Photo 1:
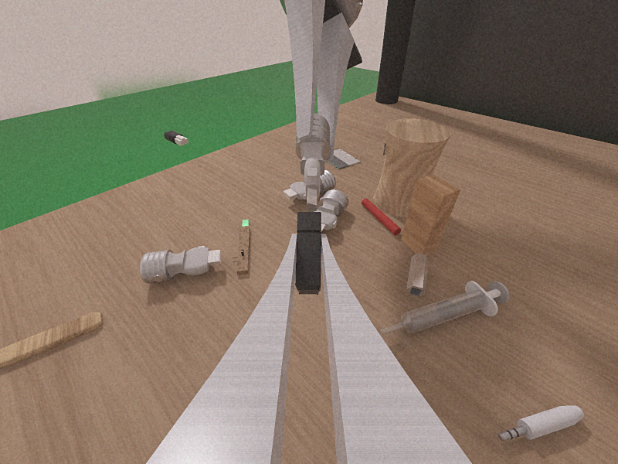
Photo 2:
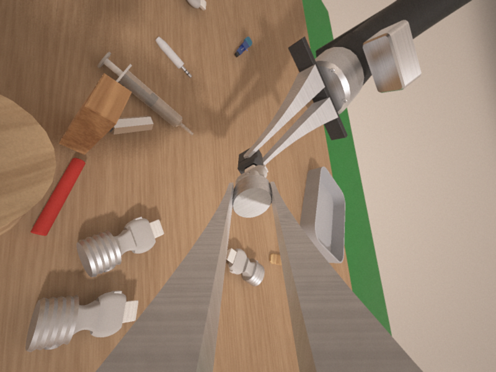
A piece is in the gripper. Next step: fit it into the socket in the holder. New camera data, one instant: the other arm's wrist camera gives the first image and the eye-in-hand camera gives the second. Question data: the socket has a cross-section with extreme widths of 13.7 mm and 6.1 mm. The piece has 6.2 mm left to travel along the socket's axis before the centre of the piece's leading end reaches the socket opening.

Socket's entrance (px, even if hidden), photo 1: (309, 219)
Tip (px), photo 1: (312, 208)
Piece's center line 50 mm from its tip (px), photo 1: (313, 131)
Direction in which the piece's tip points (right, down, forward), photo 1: [-0.01, 0.94, -0.34]
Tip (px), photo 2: (250, 169)
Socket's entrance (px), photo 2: (250, 168)
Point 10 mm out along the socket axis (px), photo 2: (251, 172)
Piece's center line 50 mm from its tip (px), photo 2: (251, 200)
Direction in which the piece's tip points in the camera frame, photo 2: [0.00, -0.43, 0.90]
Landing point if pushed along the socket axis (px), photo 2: (250, 166)
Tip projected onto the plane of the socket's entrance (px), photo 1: (312, 218)
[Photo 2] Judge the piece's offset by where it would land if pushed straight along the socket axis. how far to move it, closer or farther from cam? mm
farther, 1.4 mm
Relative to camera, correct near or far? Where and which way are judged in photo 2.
Far
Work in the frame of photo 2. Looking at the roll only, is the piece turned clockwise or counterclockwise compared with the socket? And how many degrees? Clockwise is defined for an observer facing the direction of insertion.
0 deg
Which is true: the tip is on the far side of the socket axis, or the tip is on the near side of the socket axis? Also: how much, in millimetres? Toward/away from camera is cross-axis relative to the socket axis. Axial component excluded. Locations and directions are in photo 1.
Near side, 0.4 mm
